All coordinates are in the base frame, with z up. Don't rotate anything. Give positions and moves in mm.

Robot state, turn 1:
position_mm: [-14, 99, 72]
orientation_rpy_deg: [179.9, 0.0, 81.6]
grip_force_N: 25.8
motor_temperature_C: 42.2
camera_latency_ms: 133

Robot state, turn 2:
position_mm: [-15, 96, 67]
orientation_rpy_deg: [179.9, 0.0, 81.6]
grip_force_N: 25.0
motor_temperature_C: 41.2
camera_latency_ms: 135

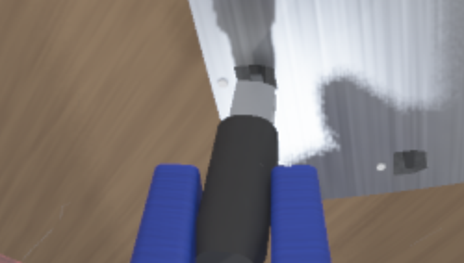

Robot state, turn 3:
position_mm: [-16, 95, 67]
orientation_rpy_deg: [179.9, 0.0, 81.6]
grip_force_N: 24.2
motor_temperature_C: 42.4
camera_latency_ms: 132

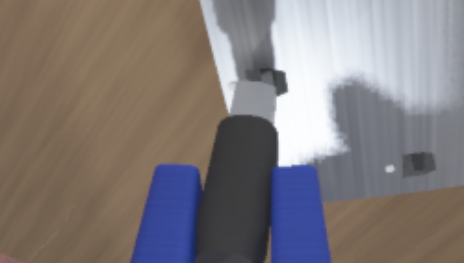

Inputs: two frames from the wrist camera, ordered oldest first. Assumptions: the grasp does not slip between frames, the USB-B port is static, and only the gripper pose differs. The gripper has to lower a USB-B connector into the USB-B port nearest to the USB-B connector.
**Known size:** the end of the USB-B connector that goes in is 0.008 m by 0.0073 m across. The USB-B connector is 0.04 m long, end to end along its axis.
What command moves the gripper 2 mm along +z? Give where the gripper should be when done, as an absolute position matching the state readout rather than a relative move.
[-16, 95, 69]

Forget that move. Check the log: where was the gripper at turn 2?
[-15, 96, 67]
